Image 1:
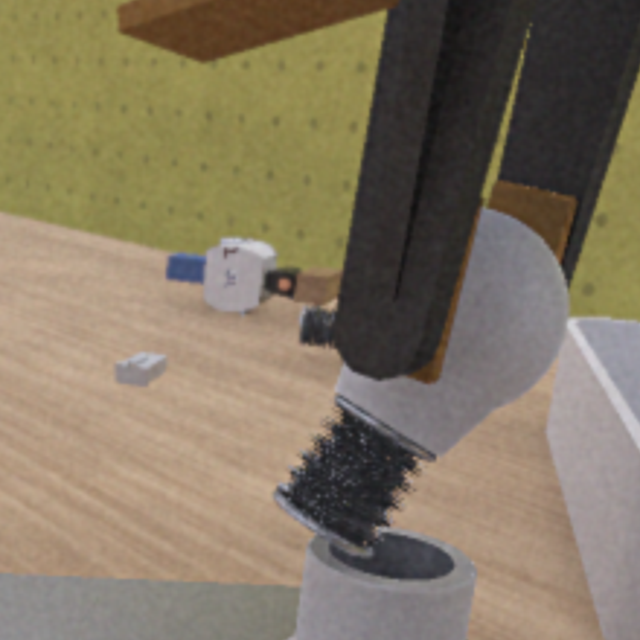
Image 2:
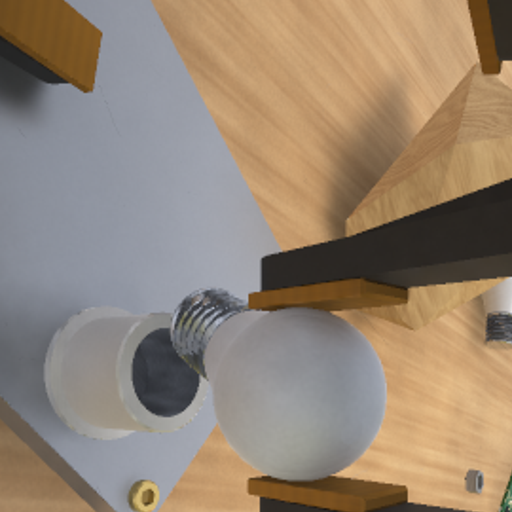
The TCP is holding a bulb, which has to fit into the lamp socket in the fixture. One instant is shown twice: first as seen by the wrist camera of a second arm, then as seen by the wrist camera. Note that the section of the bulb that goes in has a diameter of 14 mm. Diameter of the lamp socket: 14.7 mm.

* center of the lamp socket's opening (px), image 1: (391, 554)
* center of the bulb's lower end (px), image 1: (319, 527)
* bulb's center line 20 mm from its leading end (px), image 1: (416, 378)
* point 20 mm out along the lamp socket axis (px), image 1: (415, 388)
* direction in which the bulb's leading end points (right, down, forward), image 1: [-0.53, 0.84, 0.09]
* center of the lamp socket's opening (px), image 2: (168, 372)
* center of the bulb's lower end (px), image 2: (206, 325)
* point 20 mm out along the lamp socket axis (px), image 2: (260, 371)
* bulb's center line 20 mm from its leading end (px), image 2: (266, 369)
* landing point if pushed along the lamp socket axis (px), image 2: (191, 326)
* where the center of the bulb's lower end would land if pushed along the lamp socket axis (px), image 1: (316, 557)

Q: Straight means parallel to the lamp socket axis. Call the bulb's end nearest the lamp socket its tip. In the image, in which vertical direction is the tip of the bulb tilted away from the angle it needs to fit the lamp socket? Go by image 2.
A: Up

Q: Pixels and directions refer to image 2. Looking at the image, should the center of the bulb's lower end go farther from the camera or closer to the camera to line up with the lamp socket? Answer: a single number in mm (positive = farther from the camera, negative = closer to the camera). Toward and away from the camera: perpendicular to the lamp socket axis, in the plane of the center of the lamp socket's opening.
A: -6

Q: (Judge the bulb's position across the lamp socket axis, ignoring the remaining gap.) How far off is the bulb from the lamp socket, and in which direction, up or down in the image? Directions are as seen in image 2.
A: 8 mm up

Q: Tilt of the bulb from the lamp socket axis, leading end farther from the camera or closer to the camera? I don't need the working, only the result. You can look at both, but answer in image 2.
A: farther

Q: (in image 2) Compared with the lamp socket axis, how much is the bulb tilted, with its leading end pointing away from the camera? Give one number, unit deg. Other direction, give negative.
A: +19
